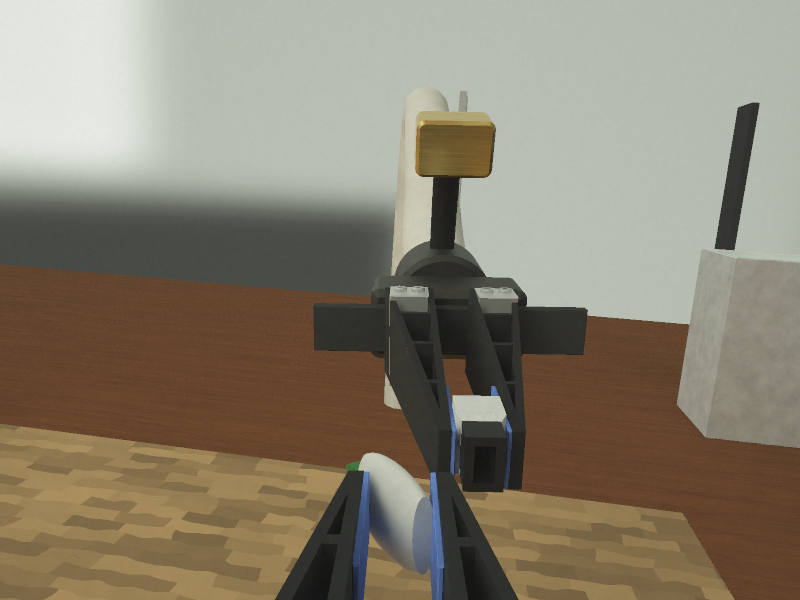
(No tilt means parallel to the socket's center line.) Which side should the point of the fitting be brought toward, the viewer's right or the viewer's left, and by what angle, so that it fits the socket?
The viewer's right, 33°
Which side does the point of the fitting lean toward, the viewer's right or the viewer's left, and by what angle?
The viewer's left, 33°
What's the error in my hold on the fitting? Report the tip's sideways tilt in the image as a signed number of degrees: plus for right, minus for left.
-33°
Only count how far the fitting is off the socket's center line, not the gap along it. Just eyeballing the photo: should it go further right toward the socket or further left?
It should go further right.
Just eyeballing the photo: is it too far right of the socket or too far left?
It's too far left.
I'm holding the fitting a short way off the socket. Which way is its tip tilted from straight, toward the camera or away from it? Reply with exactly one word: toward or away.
away
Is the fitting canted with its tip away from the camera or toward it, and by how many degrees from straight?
Tip away from the camera, 3°
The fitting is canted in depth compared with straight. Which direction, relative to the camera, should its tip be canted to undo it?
Toward the camera
